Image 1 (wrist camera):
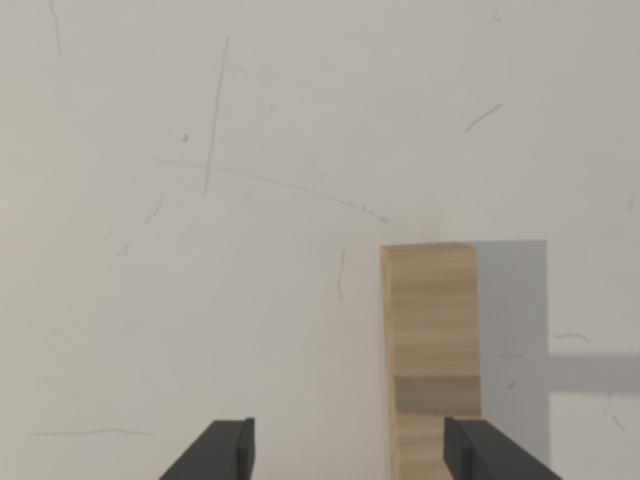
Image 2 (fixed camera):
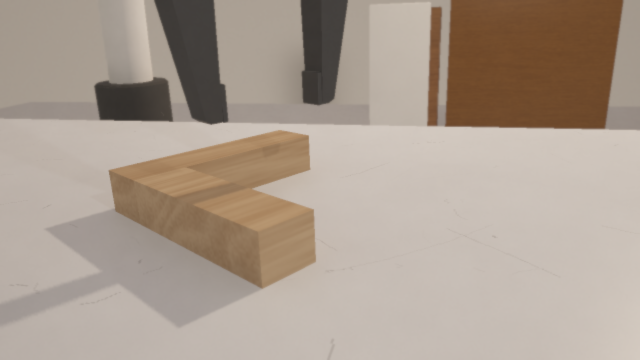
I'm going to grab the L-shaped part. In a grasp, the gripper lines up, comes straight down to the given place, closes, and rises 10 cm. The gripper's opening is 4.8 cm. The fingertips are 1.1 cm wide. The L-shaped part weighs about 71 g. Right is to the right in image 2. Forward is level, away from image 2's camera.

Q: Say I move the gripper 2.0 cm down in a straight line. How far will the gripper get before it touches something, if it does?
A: All the way
